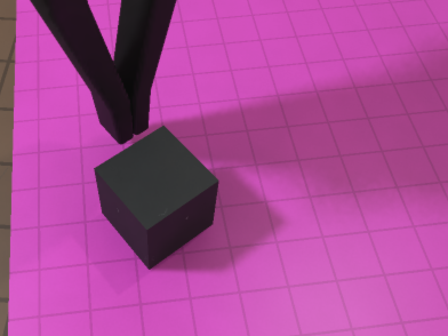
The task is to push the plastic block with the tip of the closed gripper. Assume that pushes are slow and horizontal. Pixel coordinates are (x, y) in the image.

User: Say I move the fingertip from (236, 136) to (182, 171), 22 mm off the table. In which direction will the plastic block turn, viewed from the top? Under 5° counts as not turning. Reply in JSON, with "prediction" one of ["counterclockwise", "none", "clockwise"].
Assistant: {"prediction": "none"}
